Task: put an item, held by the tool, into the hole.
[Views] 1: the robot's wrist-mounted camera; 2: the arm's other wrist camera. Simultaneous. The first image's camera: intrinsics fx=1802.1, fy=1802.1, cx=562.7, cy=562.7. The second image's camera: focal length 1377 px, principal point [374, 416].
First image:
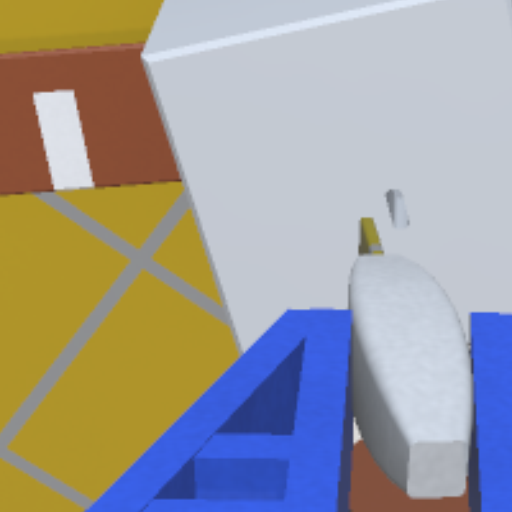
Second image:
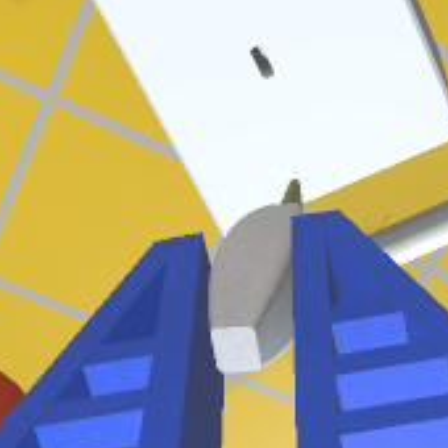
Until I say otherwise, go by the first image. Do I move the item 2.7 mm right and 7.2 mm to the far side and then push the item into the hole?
No. Swing the item's rear end 9 deg left and 3 deg to the near side, pivoting on its leading end. Roll it 17 deg counterclockwise, as seen from its rear end. Then make that move, and push it straight in.
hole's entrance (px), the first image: [397, 209]
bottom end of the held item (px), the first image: [365, 236]
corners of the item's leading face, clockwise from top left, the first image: [360, 216], [373, 216], [371, 256], [358, 256]
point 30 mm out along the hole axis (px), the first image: [393, 346]
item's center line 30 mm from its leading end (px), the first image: [423, 423]
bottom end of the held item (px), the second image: [296, 194]
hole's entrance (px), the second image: [262, 62]
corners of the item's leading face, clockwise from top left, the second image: [289, 179], [299, 178], [303, 209], [294, 210]
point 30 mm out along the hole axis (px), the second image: [261, 156]
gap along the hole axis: 24.4 mm
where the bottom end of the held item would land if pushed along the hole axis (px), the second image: [293, 115]
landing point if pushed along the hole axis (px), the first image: [372, 135]
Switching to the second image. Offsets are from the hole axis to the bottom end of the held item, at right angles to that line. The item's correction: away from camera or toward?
Toward the camera.
